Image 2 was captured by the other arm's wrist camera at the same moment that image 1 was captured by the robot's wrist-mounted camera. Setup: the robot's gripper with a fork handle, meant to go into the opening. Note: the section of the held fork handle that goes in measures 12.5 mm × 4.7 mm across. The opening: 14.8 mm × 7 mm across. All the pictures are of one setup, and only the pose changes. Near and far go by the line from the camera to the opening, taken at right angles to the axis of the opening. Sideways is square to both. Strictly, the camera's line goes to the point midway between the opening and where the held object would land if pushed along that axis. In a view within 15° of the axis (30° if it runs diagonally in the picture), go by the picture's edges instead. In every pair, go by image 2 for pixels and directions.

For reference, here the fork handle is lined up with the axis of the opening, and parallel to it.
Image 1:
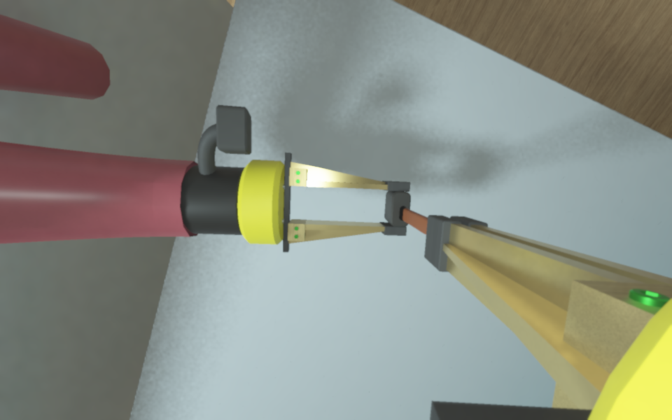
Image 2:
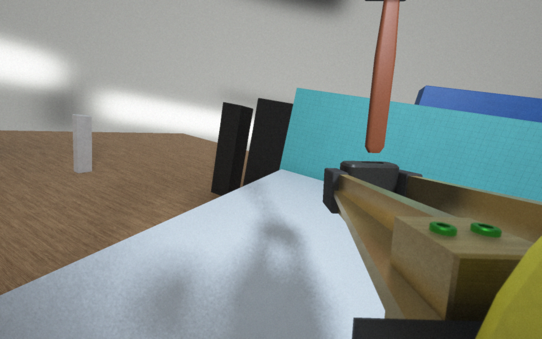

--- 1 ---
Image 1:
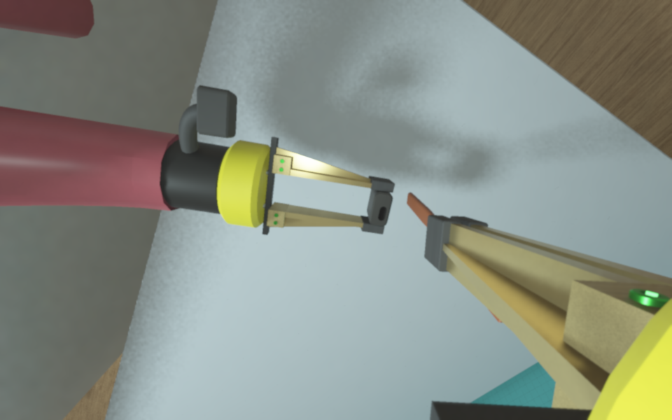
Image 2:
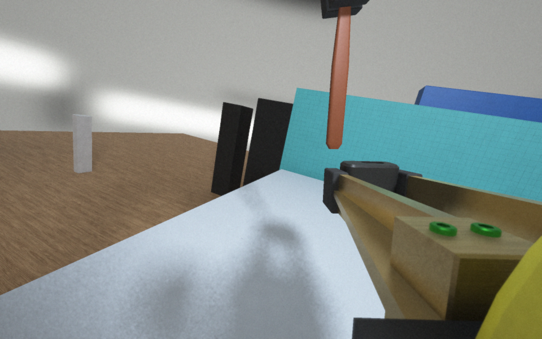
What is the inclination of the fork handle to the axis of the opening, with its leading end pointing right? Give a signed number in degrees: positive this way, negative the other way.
-0.2
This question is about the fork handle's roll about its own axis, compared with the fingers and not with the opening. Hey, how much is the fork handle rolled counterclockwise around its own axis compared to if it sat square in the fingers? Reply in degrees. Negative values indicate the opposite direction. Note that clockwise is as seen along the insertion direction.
0.1
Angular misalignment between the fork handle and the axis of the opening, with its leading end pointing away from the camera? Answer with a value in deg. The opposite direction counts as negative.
0.0
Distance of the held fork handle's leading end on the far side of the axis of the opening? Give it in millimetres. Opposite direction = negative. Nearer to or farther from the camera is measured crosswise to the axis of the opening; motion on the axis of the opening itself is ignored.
11
